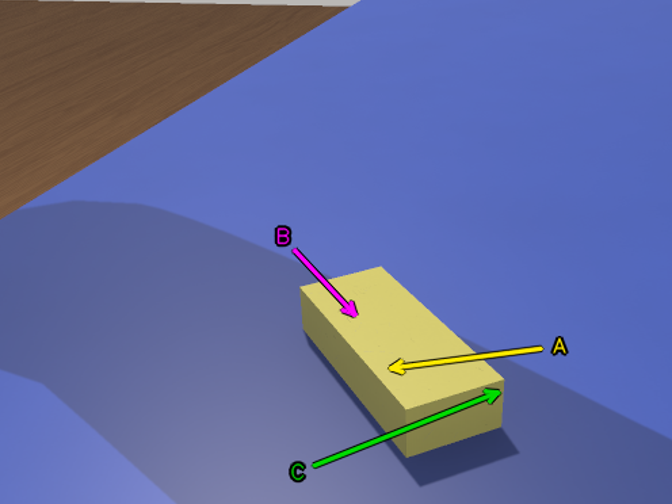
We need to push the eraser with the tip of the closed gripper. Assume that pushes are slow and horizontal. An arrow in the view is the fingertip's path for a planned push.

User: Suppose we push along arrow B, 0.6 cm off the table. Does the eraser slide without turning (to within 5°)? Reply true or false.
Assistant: true
